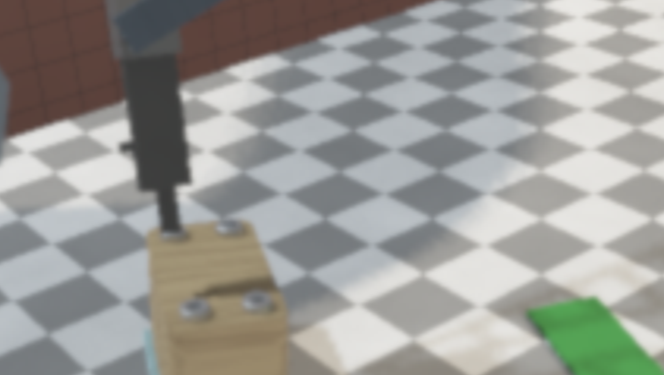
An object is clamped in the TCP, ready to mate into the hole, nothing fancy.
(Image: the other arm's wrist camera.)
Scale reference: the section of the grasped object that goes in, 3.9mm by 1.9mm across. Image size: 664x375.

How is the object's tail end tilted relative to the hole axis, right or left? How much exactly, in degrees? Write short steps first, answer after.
Tip at (171, 232)
30 mm back along its center line: (150, 78)
If it were straight, that would be at (164, 86)
The difference has a component of 14.4 px left
At about 5.46 px/mm, that's 14.4 / 5.46 = 2.6 mm
Its tail end leans asin(2.6 / 30) = 5° that way, so its tip points right
So: left, 5°
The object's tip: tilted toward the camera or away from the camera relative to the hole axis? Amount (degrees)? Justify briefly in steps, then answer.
If it were straight, the object would be seen about 63° from end-on
It's seen about 79° from end-on
Its tail end leans 79 - 63 = 16° away from the camera, so its tip points toward the camera
So: toward, 16°
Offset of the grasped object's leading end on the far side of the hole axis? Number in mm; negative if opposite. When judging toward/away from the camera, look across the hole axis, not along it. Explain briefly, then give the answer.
Tip at (171, 232), hole at (205, 294)
Gap along the axis ≈ 11.7 mm
Pushed straight in, it lands at (174, 285)
Its miss has a component of 9.9 px away from the camera
Scale that way ≈ 2.54 px/mm
Offset = 9.9 / 2.54 = 3.9 mm
So: 3.9
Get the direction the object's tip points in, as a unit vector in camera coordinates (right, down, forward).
[0.10, 0.97, 0.20]
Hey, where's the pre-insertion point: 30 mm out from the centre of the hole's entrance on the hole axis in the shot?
(201, 153)
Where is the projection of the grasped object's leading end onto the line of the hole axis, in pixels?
(204, 240)
